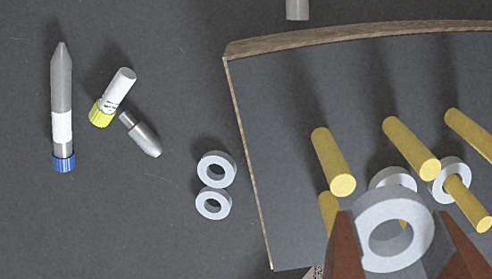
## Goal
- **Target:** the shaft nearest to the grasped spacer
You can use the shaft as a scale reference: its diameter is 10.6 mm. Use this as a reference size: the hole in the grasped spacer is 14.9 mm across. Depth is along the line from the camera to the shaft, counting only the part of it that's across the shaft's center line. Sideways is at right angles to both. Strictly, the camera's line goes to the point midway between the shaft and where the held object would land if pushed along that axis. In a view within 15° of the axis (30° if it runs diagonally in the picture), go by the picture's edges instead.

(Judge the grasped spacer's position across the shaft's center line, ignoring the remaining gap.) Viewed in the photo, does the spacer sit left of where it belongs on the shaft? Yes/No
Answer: No
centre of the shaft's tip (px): [343, 185]
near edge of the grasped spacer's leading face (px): [371, 188]

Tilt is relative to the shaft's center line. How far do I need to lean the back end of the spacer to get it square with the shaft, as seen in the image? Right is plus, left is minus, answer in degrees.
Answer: 4.3°

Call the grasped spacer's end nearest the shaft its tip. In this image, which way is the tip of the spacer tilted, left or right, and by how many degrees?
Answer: Right, 4.3 degrees
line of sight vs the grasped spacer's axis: 38.9°
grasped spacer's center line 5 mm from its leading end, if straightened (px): [390, 232]
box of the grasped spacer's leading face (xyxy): [343, 184, 426, 256]
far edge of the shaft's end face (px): [347, 195]
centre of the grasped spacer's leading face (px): [385, 222]
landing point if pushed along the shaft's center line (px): [361, 176]
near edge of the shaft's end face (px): [338, 175]
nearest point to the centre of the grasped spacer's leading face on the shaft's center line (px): [362, 234]

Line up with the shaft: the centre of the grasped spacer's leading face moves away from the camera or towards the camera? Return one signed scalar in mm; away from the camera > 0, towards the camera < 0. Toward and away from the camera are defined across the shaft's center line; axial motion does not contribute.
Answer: 0.0

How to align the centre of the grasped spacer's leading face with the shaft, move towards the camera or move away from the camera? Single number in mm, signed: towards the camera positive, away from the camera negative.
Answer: 0.0

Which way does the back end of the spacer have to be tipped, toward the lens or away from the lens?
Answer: Away from the lens

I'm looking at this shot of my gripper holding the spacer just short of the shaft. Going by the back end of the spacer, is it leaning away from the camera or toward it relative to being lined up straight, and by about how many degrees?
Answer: Toward the camera, 5.6°
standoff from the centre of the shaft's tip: 29.2 mm
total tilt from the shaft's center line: 7.1°
